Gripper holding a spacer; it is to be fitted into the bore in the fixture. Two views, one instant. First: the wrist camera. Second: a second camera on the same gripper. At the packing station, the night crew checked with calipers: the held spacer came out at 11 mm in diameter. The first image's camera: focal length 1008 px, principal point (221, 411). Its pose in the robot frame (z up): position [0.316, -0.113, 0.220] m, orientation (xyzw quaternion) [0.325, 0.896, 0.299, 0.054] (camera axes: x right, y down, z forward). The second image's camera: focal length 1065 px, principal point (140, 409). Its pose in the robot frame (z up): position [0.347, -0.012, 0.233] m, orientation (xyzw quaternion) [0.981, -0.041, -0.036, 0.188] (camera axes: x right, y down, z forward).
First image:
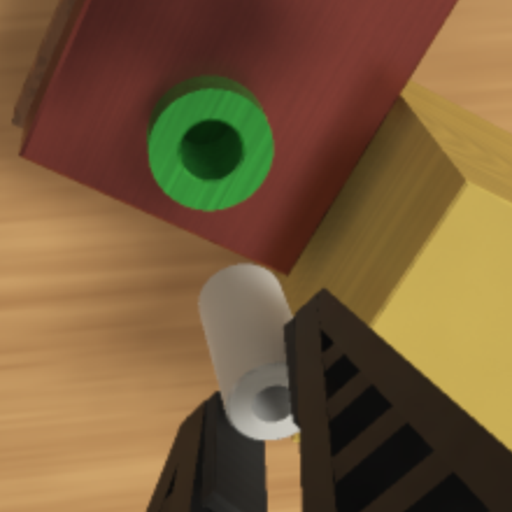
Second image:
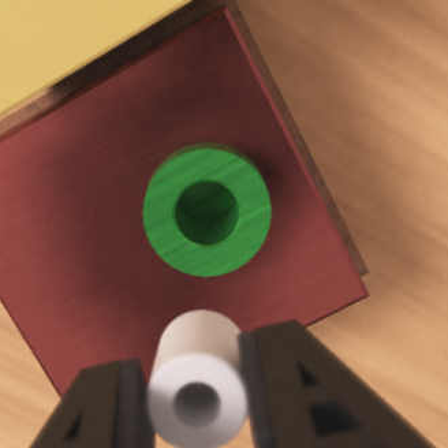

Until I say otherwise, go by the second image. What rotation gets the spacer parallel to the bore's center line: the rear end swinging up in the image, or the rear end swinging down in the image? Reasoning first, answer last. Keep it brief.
Tip at (202, 353)
20 mm back along its center line: (197, 399)
If it were straight, that would be at (202, 412)
The difference has a component of 12.8 px up in the image
At about 8.59 px/mm, that's 12.8 / 8.59 = 1.5 mm
Its rear end leans asin(1.5 / 20) = 4° that way, so its tip points down in the image
Answer: down
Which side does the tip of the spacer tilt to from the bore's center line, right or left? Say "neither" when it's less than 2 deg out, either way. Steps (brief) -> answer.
Tip at (202, 353)
20 mm back along its center line: (197, 399)
If it were straight, that would be at (202, 412)
The difference has a component of 4.8 px left
At about 9.25 px/mm, that's 4.8 / 9.25 = 0.5 mm
Its rear end leans asin(0.5 / 20) = 1° that way, so its tip points right
Answer: neither
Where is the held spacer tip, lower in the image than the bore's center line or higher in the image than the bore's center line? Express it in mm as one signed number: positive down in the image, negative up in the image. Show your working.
Tip at (202, 353), bore at (206, 214)
Gap along the axis ≈ 64.6 mm
Pushed straight in, it lands at (202, 239)
Its miss has a component of 25.1 px down in the image
Scale that way ≈ 5.47 px/mm
Offset = 25.1 / 5.47 = 4.6 mm
Answer: +4.6
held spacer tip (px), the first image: (240, 301)
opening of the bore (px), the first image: (211, 151)
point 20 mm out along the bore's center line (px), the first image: (221, 194)
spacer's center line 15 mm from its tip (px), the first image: (262, 368)
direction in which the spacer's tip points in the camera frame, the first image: [-0.16, -0.61, 0.78]
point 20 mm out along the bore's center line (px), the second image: (207, 238)
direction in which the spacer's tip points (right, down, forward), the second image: [0.08, -0.30, 0.95]
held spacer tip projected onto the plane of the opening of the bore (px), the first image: (200, 129)
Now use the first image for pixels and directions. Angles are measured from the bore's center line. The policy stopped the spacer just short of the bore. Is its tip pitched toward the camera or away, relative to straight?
Its tip is pitched toward the camera.
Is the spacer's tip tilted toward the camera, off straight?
Yes.
